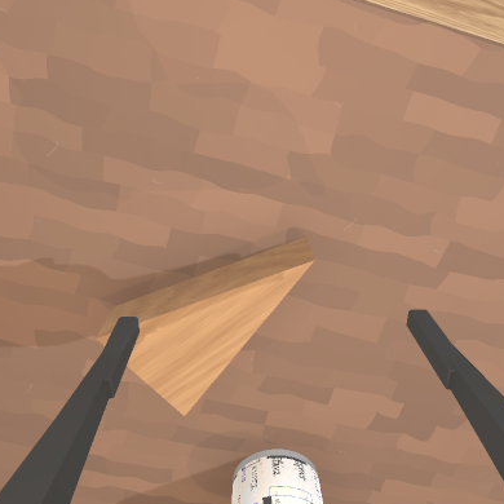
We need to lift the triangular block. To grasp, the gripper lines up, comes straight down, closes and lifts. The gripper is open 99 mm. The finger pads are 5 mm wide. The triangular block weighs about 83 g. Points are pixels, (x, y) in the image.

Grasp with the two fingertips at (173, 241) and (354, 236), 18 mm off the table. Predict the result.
The fingers miss it, and close on air.
